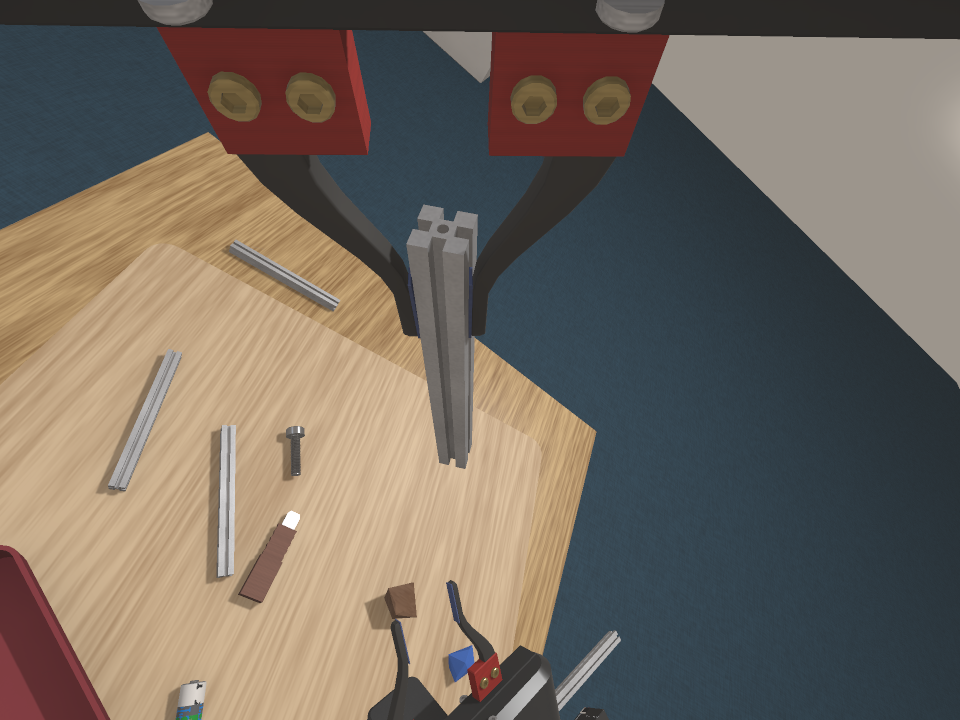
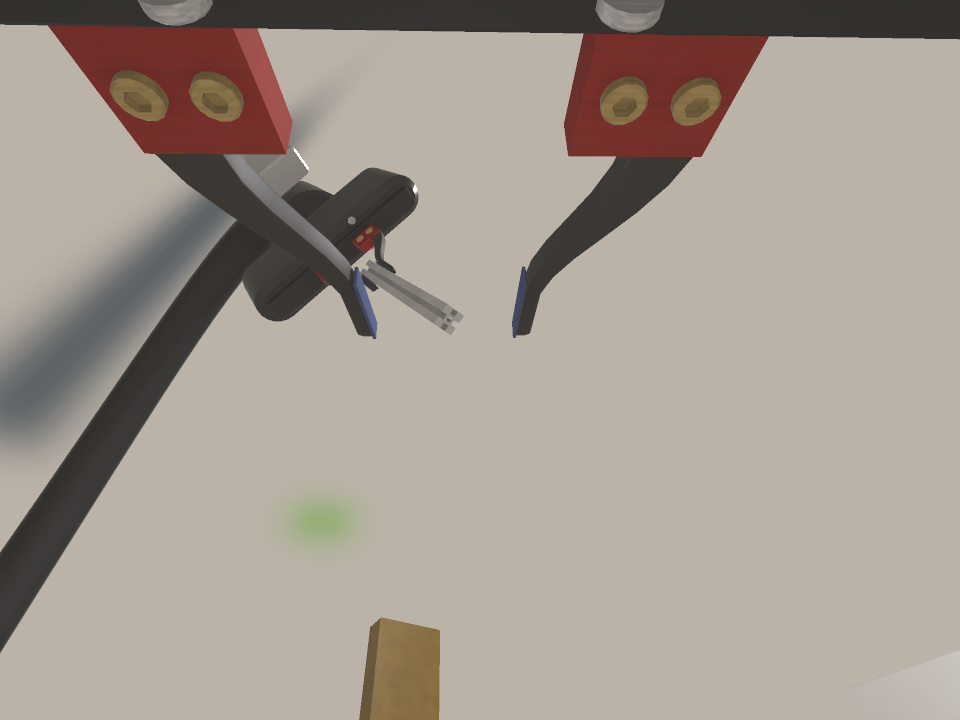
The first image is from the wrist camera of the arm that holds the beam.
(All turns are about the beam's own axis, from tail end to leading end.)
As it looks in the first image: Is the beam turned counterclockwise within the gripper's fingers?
no
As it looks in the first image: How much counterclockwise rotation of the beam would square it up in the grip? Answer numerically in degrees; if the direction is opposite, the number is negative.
14.8
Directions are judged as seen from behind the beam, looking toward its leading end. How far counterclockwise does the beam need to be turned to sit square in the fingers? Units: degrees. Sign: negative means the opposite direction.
14.8
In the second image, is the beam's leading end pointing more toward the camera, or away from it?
toward
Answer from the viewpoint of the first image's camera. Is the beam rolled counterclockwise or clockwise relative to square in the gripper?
clockwise
